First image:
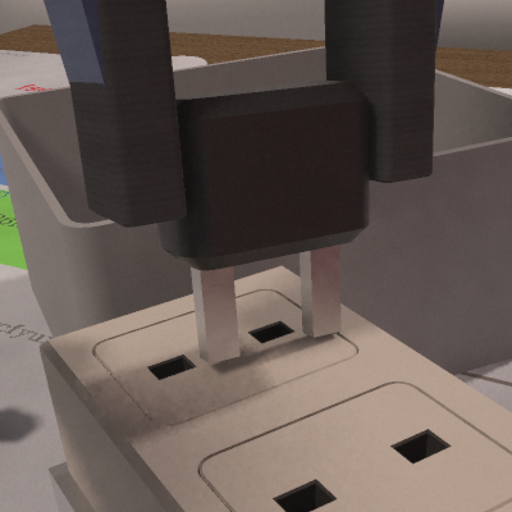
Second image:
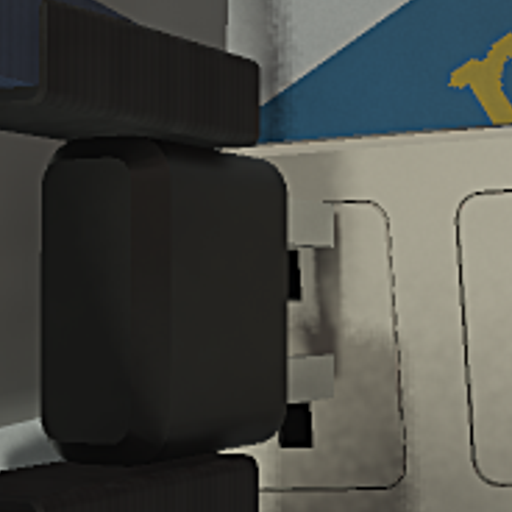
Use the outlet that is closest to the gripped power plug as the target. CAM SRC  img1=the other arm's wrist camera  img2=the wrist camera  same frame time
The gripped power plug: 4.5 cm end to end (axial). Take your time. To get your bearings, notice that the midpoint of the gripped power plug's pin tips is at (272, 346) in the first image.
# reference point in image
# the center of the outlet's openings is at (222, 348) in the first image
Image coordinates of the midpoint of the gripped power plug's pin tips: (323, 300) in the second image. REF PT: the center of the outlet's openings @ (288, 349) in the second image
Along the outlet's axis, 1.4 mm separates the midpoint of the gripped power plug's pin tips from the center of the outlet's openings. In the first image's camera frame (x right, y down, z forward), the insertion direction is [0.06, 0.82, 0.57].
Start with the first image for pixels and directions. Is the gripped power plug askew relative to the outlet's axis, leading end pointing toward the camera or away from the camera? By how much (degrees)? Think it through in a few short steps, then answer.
If it were straight, the gripped power plug would be seen about 59° from end-on
It's seen about 69° from end-on
Its rear end leans 69 - 59 = 10° away from the camera, so its leading end points toward the camera
So: toward, 10 degrees
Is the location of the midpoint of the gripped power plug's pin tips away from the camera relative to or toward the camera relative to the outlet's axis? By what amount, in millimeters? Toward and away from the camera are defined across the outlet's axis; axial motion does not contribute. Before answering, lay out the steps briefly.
The first image: leading end at (272, 346), outlet at (222, 348)
The second image: leading end at (323, 300), outlet at (288, 349)
Let g be the gap along the axis, d the offset away from the first image's camera, and s the offset to the right in the first image
s ≈ 9.5 mm
In the first image it looks -0.3 mm out along the axis: 0.86 g + 0.51 d - 0.02 s = -0.3
In the second image it looks -5.6 mm across the axis (down is positive): -0.63 d - 0.77 s = -5.6
Solving: g = 1.5 mm, d = -2.7 mm
So: toward, 2.7 mm
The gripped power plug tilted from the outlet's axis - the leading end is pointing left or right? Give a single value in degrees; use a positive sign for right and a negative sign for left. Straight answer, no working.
0
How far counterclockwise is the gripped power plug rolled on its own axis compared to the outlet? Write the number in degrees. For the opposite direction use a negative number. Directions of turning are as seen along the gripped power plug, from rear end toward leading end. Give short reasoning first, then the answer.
Across its leading end, its midline runs from (204, 363) to (335, 330)
Matched to the outlet, that would run from (206, 364) to (333, 329)
So it's rolled about 3° clockwise
So: -3
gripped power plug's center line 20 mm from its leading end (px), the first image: (266, 241)
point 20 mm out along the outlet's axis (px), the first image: (214, 252)
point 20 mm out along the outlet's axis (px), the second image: (219, 366)
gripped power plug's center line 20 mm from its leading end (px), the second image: (235, 300)
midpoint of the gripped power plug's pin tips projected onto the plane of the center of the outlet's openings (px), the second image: (328, 300)
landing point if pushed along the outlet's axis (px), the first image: (272, 352)
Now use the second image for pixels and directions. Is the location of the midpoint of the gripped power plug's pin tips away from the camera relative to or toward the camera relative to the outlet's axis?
toward
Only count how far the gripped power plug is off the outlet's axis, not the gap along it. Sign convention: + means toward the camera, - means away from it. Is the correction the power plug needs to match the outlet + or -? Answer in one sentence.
The correction is -.
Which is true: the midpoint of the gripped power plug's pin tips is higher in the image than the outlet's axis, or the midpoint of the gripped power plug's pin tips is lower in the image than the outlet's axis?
higher
